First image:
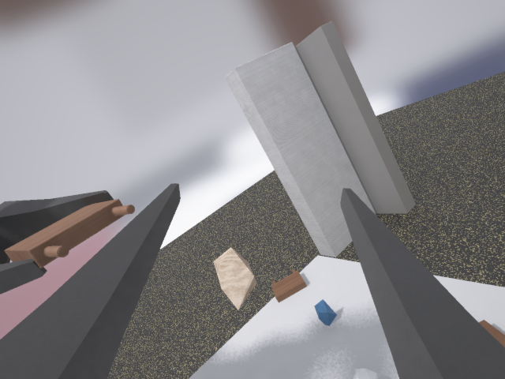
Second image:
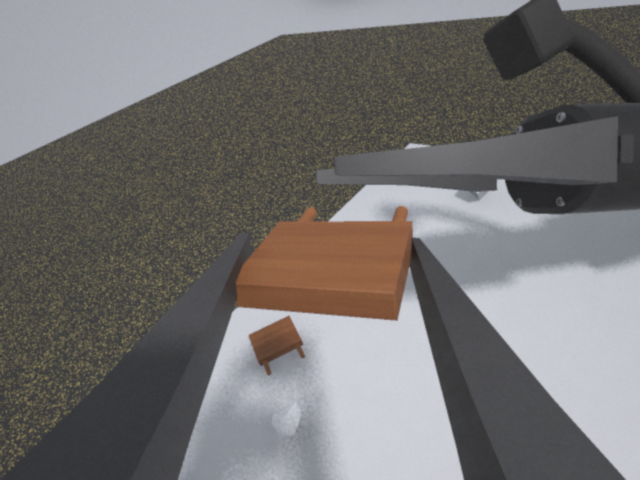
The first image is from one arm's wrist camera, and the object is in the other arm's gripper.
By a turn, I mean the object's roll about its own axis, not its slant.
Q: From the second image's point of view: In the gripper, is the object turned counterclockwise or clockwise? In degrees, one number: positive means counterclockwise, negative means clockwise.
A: 10
